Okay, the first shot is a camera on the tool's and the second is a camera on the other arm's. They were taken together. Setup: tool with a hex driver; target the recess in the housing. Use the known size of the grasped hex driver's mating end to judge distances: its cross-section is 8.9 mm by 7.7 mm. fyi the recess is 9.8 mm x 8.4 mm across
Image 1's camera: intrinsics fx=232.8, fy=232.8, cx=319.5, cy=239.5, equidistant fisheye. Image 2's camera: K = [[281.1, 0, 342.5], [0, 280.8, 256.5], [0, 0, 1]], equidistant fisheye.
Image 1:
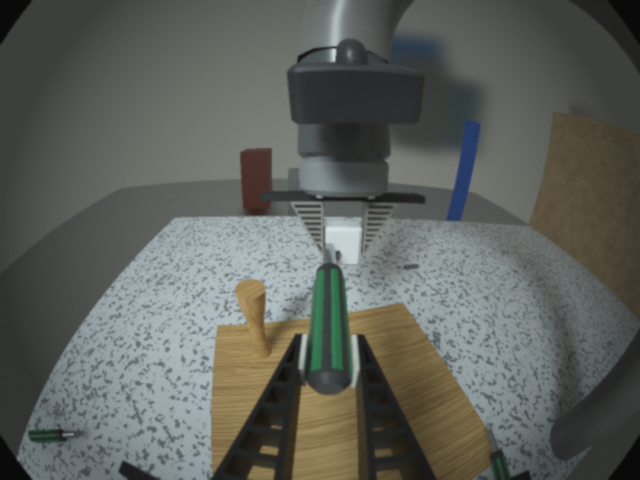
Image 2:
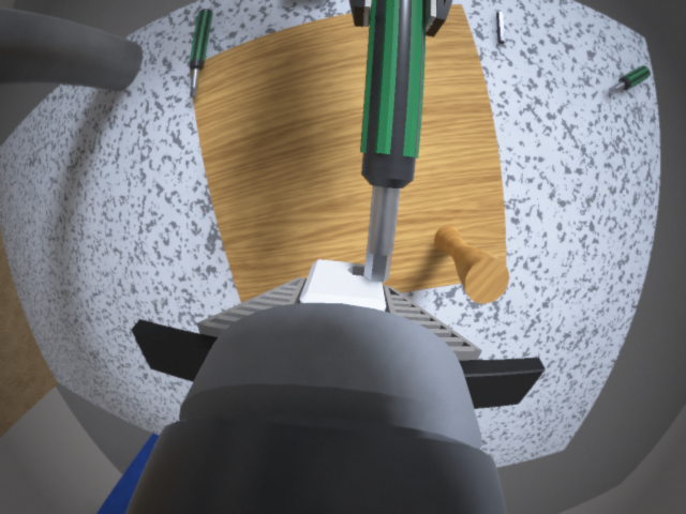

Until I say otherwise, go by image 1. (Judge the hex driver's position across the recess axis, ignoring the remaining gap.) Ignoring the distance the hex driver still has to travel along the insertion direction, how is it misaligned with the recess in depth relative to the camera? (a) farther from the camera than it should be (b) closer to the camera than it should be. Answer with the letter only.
b
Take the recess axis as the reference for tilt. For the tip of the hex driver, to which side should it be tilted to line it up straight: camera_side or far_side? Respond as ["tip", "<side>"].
["tip", "far_side"]
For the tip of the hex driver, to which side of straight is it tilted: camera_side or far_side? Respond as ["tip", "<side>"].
["tip", "camera_side"]
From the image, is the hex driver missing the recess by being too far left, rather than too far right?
Yes
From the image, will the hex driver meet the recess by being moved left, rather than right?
No
